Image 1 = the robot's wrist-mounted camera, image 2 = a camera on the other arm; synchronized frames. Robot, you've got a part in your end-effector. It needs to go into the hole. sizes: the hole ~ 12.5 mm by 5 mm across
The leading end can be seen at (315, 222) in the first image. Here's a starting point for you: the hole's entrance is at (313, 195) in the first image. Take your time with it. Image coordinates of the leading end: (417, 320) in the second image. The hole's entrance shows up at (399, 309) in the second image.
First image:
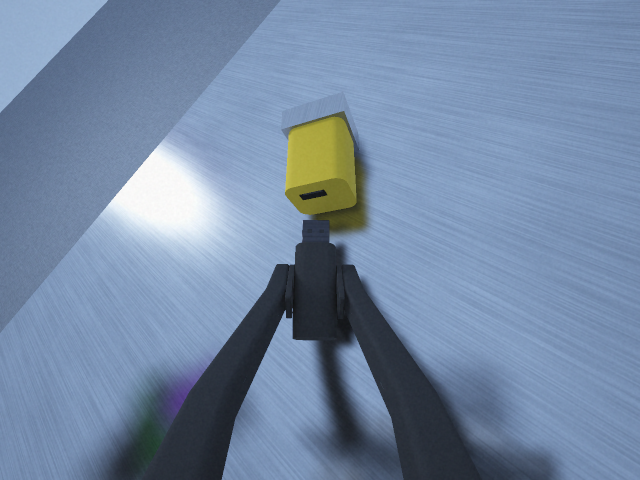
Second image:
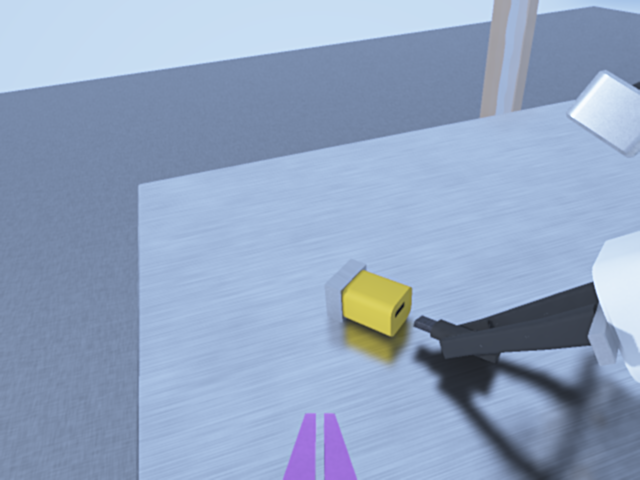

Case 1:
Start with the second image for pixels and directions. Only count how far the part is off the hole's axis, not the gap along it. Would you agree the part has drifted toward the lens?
No
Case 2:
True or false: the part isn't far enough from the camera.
False
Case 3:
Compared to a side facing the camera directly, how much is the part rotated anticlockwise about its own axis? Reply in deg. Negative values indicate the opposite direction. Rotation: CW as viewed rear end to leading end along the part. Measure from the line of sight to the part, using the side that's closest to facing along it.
24
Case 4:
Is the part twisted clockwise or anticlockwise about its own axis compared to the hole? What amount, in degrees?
22° clockwise
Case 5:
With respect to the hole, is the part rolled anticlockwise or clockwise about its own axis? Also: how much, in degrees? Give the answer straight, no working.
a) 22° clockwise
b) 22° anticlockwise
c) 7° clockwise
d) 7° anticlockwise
a
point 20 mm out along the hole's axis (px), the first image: (312, 233)
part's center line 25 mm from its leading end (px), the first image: (315, 274)
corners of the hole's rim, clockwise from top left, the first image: (298, 194), (324, 189), (327, 195), (303, 200)
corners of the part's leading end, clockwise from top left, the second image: (414, 320), (421, 314), (420, 321), (412, 326)
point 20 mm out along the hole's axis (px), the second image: (429, 320)
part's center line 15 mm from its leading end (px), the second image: (440, 329)
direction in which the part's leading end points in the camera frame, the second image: [-0.81, -0.28, 0.51]
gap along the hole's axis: 12.3 mm
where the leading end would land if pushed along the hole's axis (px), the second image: (399, 313)
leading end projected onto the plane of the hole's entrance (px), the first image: (316, 199)
